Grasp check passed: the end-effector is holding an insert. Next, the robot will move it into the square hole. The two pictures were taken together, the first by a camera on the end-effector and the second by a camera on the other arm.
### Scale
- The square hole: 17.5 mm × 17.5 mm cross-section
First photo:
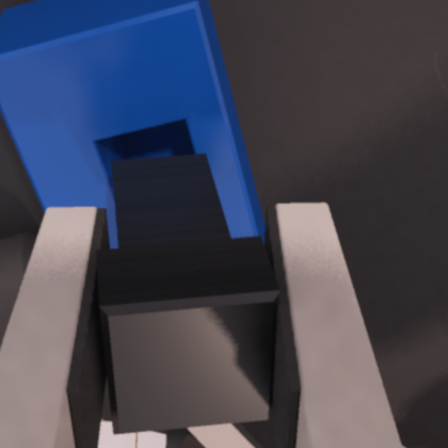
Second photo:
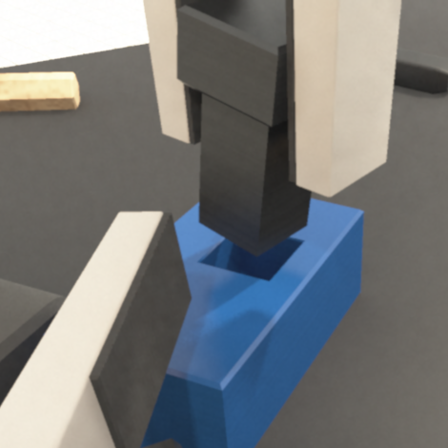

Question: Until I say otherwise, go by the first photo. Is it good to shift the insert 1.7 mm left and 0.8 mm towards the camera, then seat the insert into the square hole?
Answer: Not yet. Swing the insert's rear end 7.1 deg left and 2.3 deg away from the camera, pivoting on its tip. Twist it 13.6 deg counterclockwise, as seen from its rear end. Then make that move, and guide it straight in.
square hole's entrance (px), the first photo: [152, 171]
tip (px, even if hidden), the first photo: [159, 195]
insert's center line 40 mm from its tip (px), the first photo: [185, 332]
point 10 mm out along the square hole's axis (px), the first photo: [150, 199]
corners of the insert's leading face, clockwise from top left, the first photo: [117, 163], [198, 156], [199, 225], [123, 232]
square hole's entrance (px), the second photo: [252, 251]
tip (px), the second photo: [253, 228]
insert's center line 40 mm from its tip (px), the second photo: [267, 57]
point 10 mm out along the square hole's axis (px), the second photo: [250, 213]
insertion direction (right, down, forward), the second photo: [-0.04, 0.81, 0.58]
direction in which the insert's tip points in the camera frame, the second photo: [-0.16, 0.77, 0.61]
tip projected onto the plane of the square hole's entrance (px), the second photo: [254, 255]
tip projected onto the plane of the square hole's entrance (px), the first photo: [161, 175]
